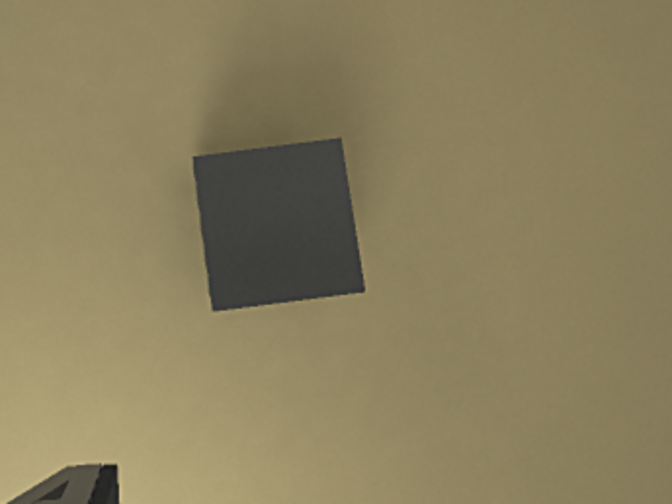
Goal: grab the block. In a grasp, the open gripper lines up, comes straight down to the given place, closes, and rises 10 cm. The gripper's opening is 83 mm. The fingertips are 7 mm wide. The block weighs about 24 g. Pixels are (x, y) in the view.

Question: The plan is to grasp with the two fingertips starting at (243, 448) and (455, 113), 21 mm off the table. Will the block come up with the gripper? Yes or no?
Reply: No
